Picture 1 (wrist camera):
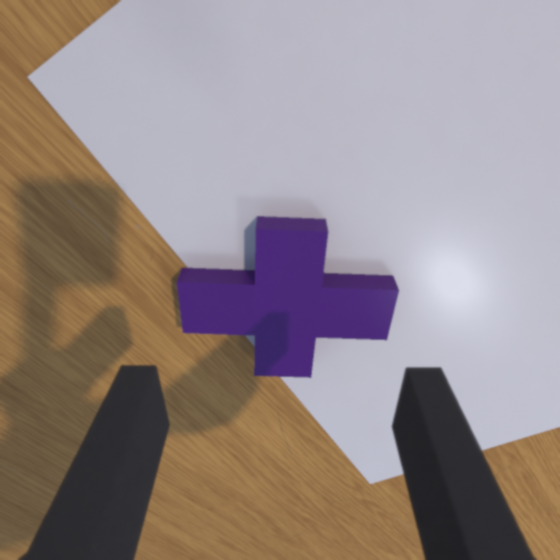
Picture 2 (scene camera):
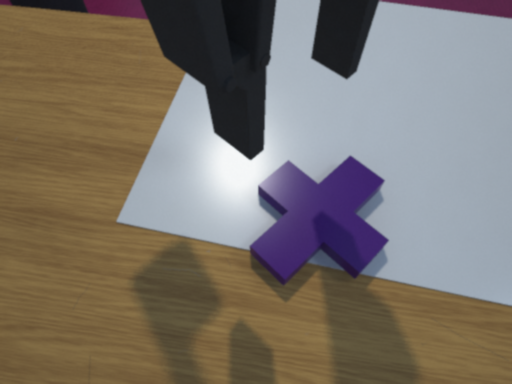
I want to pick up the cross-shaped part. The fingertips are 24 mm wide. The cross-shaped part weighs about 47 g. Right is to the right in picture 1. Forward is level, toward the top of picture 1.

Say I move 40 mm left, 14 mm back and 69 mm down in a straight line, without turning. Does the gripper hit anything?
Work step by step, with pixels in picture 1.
Path of the gripper's tip: [280, 398] to [184, 289]
Height above the table: 88 mm to 19 mm
Nothing is in the way.
Answer: No
